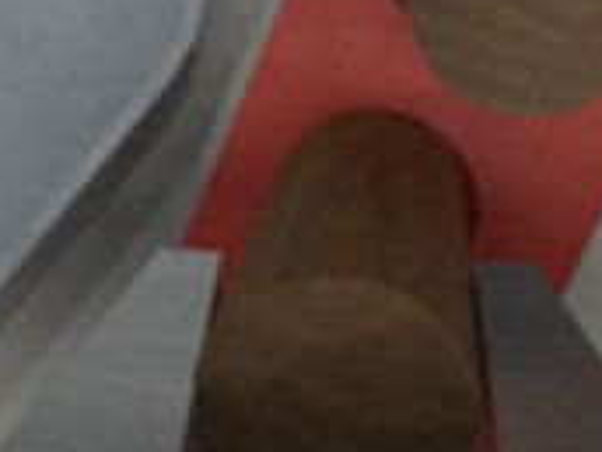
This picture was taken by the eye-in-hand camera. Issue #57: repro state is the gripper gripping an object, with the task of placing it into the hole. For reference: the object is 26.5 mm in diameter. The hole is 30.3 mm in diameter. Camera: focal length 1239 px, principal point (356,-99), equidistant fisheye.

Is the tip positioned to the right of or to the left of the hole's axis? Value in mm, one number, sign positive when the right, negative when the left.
-1

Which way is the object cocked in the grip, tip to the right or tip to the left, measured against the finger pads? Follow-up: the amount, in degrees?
right, 3°

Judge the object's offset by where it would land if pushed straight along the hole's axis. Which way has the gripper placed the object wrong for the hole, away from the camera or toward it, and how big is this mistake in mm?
Toward the camera, 3 mm.

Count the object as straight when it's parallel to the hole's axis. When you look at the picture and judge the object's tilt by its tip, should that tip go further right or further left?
The tip should go further left.

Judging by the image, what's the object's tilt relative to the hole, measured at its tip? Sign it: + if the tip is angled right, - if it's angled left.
2°

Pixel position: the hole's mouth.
(374,212)

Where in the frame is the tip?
(367,204)

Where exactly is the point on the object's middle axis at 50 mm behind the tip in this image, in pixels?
(344,353)

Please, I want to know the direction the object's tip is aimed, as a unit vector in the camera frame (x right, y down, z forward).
[0.05, -0.06, 1.00]

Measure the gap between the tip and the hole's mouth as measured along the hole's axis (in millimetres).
6 mm

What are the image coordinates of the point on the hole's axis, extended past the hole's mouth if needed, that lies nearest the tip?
(374,224)

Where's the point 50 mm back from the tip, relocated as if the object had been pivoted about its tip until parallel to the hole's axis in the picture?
(362,345)

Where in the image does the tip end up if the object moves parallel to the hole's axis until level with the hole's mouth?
(367,192)
